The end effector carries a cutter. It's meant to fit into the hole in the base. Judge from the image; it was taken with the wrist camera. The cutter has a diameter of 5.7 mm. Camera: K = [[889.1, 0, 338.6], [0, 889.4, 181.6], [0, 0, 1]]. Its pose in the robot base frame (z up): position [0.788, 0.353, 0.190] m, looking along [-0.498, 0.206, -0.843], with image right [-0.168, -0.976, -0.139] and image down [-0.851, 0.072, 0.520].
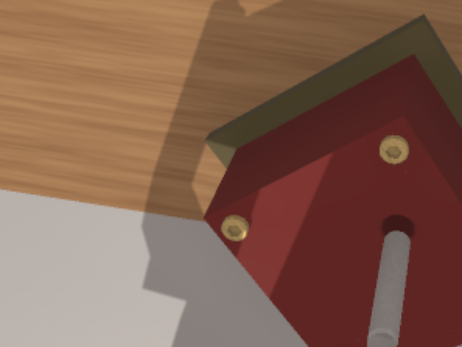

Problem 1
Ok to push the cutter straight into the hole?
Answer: Yes. It's lined up and straight, so guide it straight in.

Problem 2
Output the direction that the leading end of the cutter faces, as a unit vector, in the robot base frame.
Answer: [0.00, 0.00, -1.00]

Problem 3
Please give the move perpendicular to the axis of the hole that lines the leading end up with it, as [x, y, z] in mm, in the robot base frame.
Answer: [0.1, 0.3, 0.0]

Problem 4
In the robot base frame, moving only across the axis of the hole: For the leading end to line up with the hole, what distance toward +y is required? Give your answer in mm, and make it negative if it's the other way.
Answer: 0

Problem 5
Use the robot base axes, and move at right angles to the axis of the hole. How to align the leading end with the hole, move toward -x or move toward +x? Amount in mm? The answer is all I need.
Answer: 0 mm

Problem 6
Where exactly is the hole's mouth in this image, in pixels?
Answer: (397, 229)

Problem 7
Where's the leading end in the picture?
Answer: (397, 240)

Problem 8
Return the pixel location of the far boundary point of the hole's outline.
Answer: (395, 242)

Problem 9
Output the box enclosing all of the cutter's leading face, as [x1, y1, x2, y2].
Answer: [387, 231, 407, 248]

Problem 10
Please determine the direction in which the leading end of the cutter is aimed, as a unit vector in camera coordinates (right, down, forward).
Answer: [0.14, -0.52, 0.84]

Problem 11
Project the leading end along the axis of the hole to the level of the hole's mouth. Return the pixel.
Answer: (399, 229)
